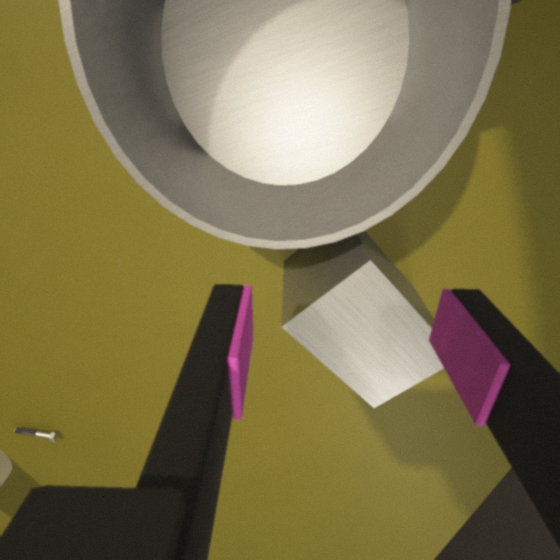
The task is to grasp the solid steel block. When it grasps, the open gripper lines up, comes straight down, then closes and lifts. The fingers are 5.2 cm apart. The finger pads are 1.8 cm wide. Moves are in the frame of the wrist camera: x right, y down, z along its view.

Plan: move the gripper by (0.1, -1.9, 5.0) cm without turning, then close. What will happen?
A finger hits the solid steel block on the way in.
